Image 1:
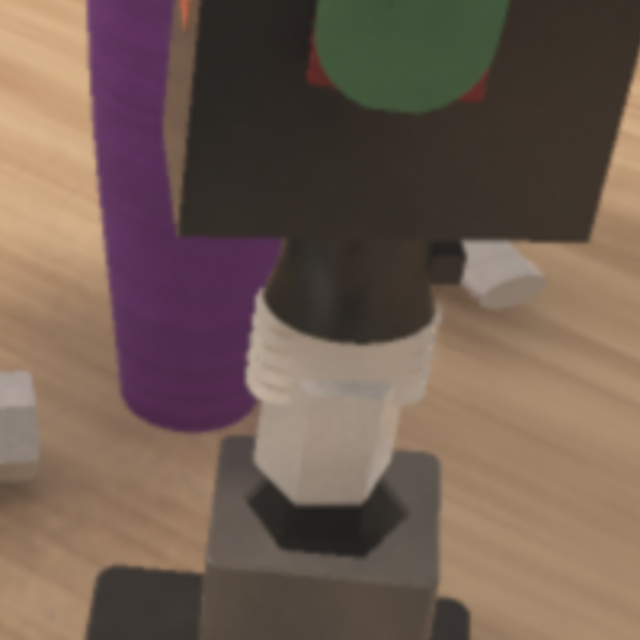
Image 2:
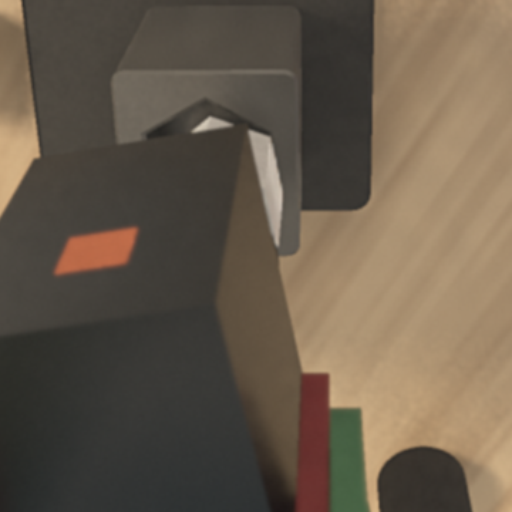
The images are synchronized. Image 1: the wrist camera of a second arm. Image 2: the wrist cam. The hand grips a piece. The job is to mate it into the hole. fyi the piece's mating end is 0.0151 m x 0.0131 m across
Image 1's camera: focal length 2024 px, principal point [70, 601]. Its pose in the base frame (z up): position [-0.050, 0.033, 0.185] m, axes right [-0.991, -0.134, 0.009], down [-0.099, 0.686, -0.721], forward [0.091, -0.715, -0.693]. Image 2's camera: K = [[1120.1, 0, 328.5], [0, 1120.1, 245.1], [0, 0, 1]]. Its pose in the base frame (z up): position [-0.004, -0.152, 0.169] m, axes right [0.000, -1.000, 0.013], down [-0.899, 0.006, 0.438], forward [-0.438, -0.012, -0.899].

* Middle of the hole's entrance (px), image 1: [326, 505]
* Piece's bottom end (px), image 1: [321, 465]
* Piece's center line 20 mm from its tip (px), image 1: [346, 319]
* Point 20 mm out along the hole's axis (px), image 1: [345, 360]
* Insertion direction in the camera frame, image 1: [-0.01, 0.72, 0.69]
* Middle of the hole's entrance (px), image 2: [208, 168]
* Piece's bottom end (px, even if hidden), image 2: [224, 171]
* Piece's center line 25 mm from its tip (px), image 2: [204, 272]
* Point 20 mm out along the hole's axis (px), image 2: [193, 237]
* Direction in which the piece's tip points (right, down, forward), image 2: [0.00, -0.47, 0.88]
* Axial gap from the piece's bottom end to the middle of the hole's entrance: 4 mm
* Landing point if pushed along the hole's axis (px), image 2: [226, 160]
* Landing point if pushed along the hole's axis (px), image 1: [317, 491]
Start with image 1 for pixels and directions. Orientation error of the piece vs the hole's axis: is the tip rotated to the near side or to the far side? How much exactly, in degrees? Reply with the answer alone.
1 deg to the far side
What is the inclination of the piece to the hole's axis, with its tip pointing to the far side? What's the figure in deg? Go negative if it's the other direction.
1
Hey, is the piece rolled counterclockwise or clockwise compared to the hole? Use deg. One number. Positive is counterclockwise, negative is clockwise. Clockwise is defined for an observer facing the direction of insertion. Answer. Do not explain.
10
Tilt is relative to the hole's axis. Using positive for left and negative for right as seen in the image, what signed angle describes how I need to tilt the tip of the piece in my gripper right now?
-2°
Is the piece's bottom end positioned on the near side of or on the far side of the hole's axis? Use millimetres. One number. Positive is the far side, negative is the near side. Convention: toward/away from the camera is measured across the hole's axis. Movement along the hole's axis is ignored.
2
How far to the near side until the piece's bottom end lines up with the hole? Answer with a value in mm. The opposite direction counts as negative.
2
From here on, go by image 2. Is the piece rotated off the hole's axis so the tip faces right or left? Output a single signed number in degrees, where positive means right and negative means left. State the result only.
0
